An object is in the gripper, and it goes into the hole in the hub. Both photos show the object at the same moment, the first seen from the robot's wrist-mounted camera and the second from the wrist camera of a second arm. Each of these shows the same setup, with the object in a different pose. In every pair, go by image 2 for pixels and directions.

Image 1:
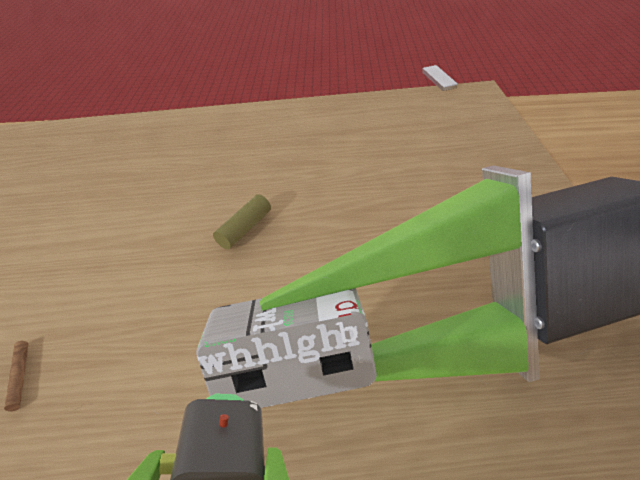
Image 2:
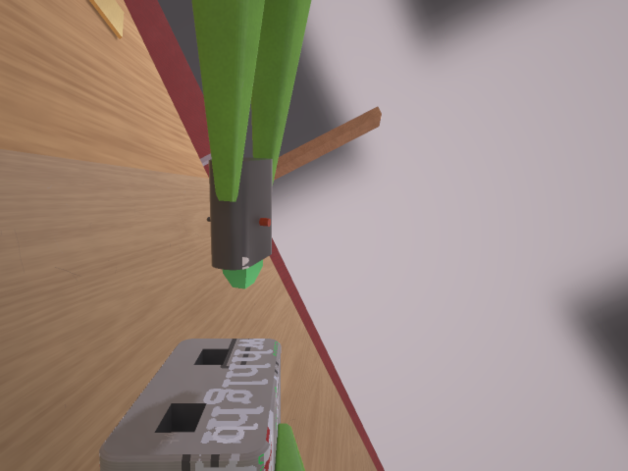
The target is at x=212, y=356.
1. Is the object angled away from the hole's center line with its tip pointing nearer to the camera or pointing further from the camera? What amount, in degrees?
5.8° further

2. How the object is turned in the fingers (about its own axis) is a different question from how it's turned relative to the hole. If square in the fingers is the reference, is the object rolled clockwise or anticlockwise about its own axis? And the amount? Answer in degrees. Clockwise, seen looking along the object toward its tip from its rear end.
8.2° clockwise

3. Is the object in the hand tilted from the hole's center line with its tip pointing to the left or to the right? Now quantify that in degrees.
0.5° right

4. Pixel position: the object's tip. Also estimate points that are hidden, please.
x=243, y=285

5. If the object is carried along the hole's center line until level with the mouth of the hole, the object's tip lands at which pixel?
x=244, y=351

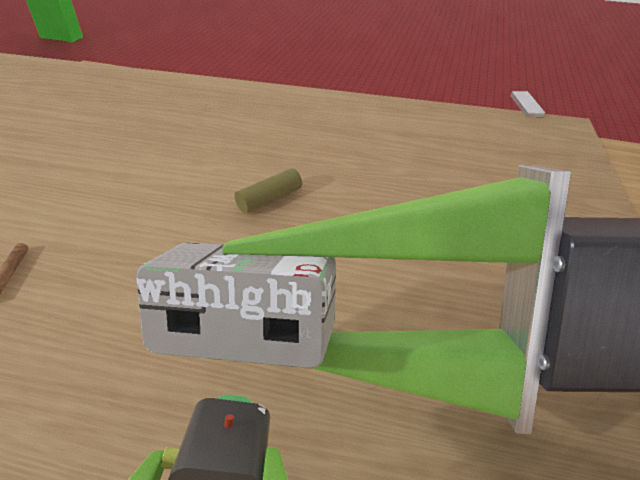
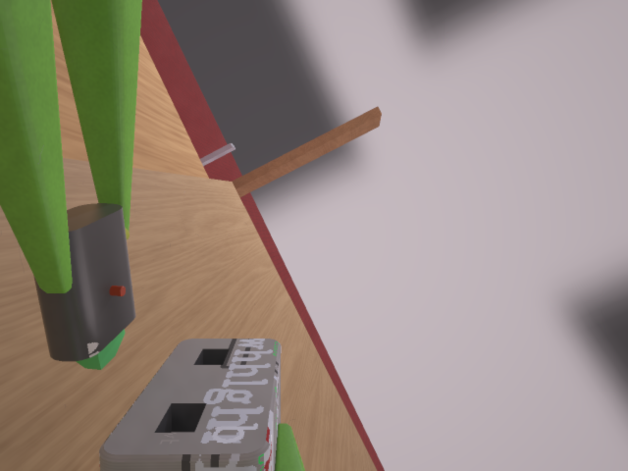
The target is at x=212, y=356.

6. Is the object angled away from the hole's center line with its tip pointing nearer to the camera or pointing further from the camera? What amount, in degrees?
11.3° further

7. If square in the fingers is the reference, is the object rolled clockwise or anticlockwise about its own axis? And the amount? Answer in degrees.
9.2° clockwise

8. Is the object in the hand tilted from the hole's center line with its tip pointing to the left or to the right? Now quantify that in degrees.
3.6° right

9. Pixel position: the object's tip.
x=100, y=361

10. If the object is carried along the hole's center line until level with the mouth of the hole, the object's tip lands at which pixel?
x=102, y=388

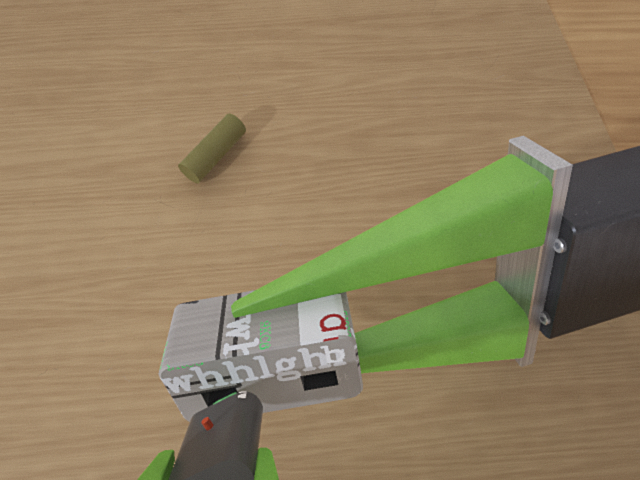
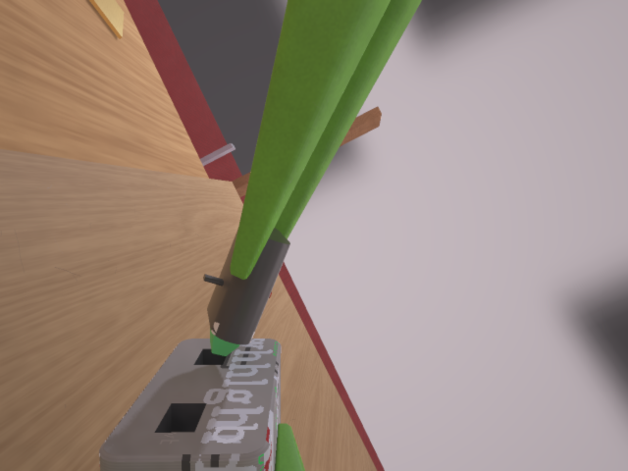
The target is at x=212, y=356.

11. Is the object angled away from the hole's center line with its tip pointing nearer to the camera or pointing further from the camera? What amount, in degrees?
5.8° further

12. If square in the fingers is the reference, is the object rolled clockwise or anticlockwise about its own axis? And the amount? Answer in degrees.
27.7° anticlockwise

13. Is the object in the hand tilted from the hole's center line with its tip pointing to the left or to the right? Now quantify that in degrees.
20.8° left

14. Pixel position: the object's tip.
x=217, y=349

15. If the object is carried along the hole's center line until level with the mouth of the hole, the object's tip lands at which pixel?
x=218, y=362

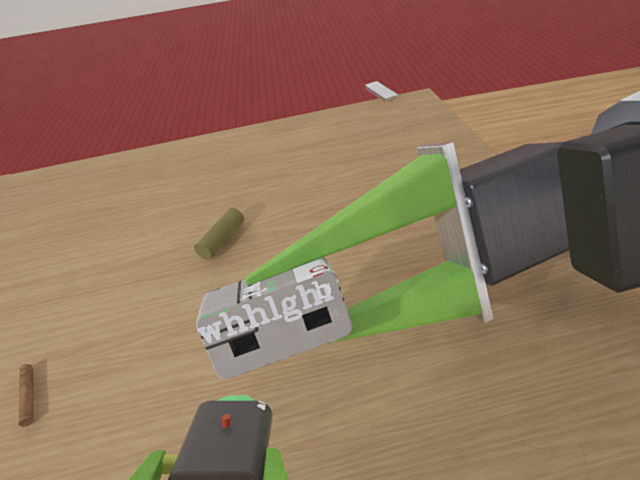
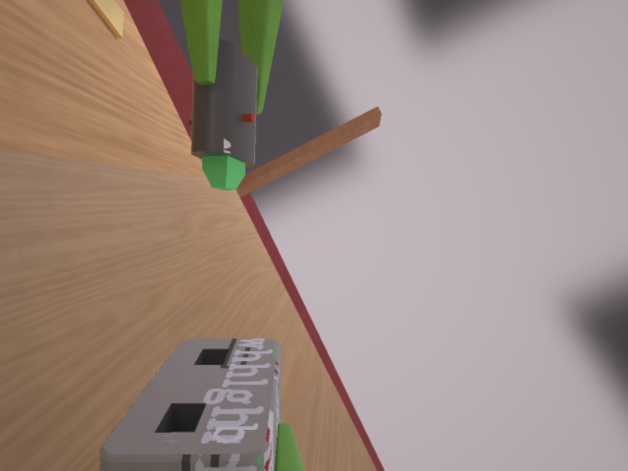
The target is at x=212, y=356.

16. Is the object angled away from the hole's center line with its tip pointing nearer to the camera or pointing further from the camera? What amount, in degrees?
7.7° nearer

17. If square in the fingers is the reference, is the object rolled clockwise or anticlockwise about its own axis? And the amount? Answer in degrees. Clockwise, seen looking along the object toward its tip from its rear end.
0.0°

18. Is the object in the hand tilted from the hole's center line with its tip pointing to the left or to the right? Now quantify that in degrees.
2.4° left

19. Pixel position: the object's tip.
x=223, y=189

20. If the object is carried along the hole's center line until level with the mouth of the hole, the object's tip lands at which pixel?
x=225, y=356

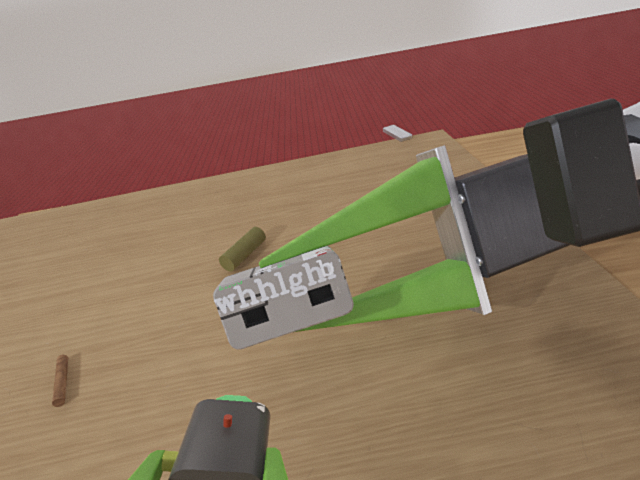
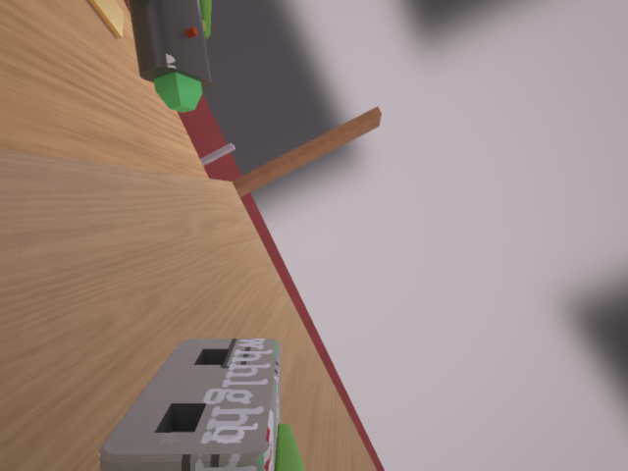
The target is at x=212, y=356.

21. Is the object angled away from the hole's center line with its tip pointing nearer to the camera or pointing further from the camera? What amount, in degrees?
6.5° nearer

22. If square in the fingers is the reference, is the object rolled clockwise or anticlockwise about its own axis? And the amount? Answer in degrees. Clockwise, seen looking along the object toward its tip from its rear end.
5.7° clockwise

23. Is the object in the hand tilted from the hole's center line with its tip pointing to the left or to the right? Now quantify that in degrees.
7.3° right

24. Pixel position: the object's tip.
x=182, y=109

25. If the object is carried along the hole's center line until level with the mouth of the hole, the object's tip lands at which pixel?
x=187, y=350

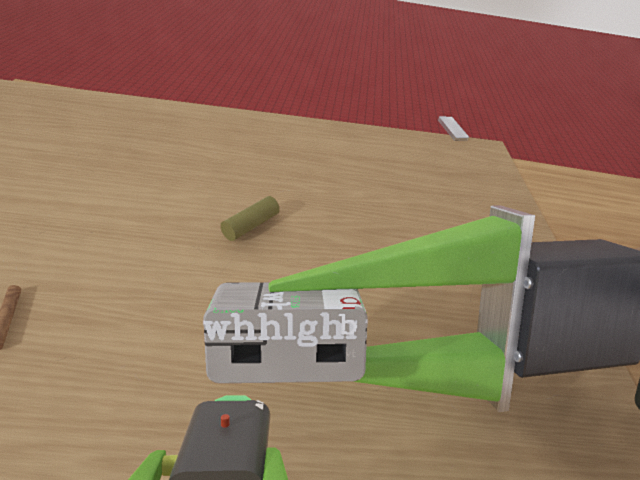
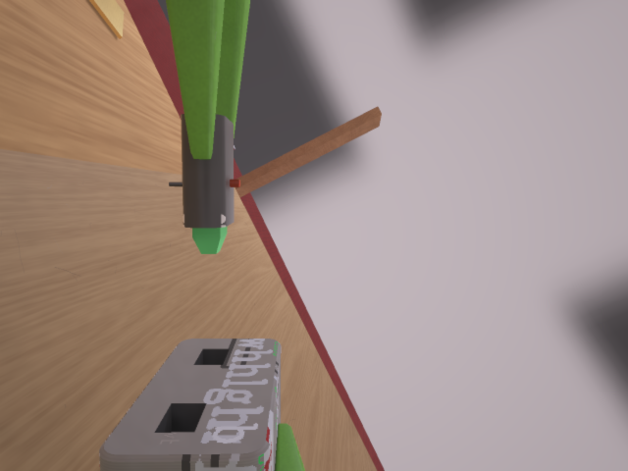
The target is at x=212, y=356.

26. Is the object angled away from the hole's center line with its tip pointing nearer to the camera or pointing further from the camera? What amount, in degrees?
0.0°

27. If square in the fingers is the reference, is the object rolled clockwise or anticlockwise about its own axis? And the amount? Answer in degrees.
0.0°

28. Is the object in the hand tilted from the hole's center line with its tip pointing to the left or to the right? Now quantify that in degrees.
0.0°

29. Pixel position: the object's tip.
x=210, y=252

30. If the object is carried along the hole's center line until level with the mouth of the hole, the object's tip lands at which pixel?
x=212, y=356
